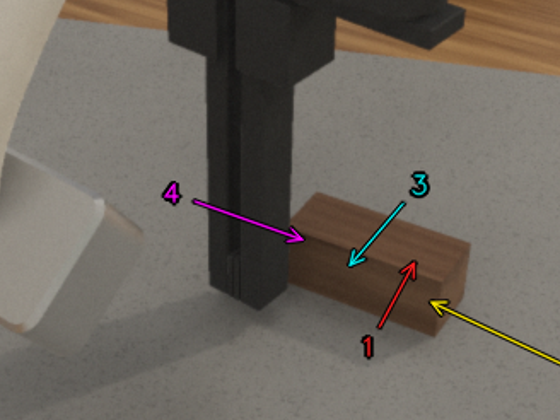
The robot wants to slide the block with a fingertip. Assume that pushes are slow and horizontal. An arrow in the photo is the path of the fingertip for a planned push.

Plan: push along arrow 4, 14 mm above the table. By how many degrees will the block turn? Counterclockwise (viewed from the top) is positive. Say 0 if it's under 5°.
0
